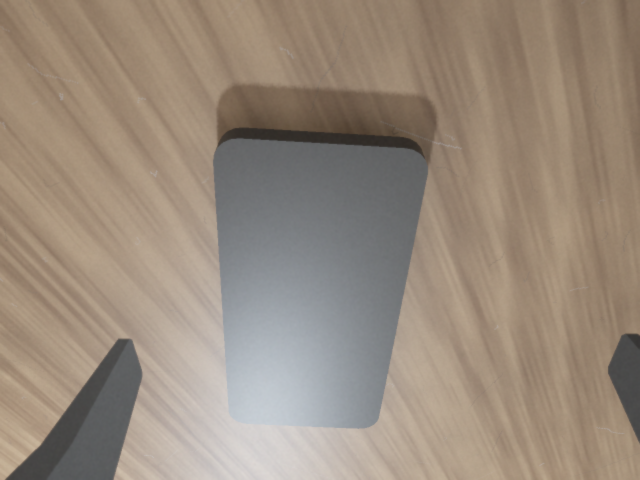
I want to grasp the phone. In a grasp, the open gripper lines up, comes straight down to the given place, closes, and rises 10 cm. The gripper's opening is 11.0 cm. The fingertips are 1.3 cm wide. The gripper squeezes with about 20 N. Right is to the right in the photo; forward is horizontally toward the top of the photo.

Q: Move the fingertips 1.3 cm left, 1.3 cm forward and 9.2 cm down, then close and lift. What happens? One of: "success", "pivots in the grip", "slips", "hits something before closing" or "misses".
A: slips

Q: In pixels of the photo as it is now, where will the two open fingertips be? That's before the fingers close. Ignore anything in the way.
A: [169, 139] and [474, 134]

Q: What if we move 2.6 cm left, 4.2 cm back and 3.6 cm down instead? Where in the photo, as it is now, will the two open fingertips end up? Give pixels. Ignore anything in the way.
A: [115, 361] and [444, 359]

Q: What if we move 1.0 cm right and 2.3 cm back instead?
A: [193, 417] and [624, 414]

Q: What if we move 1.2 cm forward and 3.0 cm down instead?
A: [161, 239] and [577, 234]

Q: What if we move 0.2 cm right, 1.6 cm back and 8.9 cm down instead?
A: [217, 211] and [502, 207]

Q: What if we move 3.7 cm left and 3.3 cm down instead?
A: [41, 266] and [428, 262]
